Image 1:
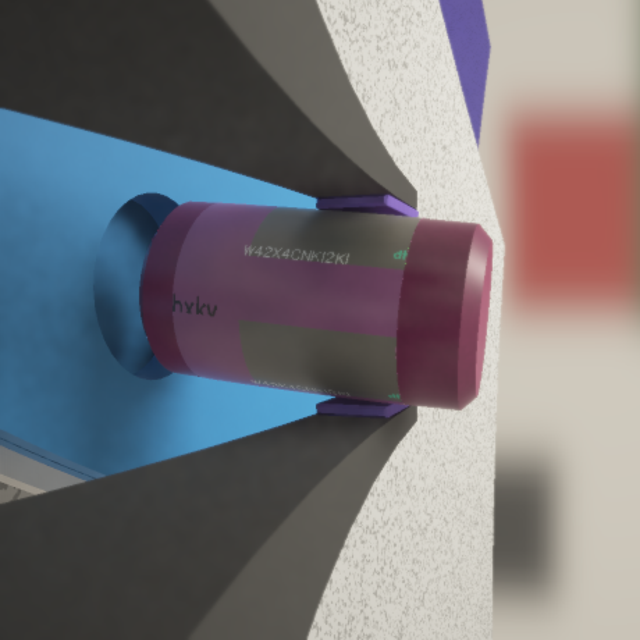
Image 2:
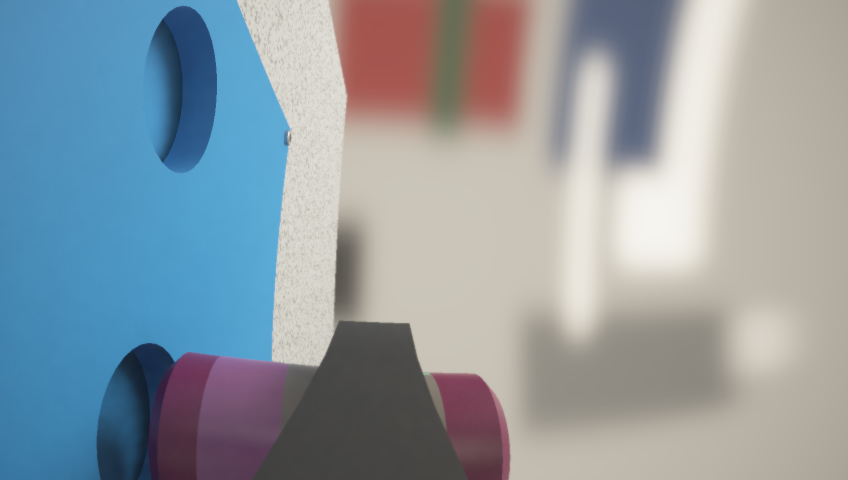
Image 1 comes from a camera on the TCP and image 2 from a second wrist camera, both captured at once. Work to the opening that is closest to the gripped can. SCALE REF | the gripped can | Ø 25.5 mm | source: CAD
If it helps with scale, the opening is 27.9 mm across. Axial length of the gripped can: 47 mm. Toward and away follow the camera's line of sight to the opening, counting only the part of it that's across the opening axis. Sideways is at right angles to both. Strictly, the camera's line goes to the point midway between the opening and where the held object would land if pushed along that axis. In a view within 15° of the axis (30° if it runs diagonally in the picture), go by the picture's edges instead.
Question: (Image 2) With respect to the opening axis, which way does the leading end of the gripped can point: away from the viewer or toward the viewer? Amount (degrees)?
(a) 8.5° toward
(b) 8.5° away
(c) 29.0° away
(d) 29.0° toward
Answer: a
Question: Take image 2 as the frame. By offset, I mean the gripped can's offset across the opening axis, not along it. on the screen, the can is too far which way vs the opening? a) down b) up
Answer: b
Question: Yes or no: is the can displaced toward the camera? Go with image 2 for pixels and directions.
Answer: No
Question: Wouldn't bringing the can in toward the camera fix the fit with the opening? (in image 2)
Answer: Yes
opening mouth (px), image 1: [155, 286]
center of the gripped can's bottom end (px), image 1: [178, 286]
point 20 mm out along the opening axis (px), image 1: [262, 284]
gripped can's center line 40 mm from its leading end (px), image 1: [432, 313]
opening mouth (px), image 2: [149, 435]
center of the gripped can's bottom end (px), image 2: [173, 433]
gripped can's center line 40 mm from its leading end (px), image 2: [437, 453]
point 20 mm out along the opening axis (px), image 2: [275, 454]
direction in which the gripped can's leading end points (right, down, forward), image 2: [-0.97, -0.10, -0.22]
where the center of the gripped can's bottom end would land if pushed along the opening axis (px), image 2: [152, 429]
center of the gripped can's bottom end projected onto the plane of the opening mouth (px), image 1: [161, 286]
